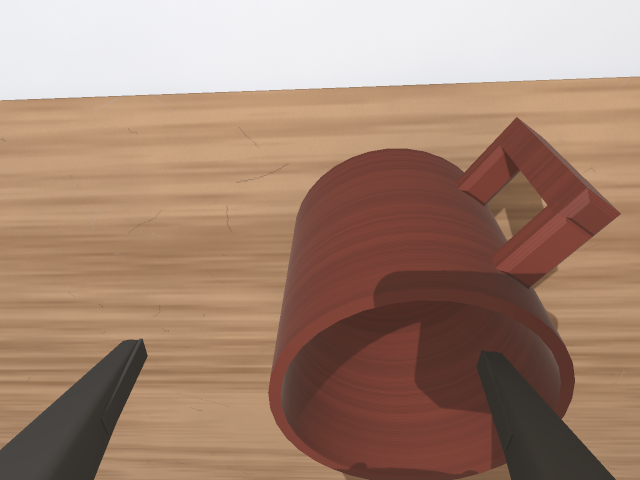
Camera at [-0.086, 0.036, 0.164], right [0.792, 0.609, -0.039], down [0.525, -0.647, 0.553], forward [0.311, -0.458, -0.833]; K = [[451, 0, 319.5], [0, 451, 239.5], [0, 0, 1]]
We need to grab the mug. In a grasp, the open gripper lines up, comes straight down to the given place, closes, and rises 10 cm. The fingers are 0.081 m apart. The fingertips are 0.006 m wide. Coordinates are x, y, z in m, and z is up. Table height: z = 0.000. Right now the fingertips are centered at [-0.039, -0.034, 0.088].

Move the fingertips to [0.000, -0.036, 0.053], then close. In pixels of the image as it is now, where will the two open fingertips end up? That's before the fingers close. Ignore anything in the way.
[287, 325] and [529, 333]

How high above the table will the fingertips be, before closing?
0.053 m

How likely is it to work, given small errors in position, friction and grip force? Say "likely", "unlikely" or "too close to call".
unlikely
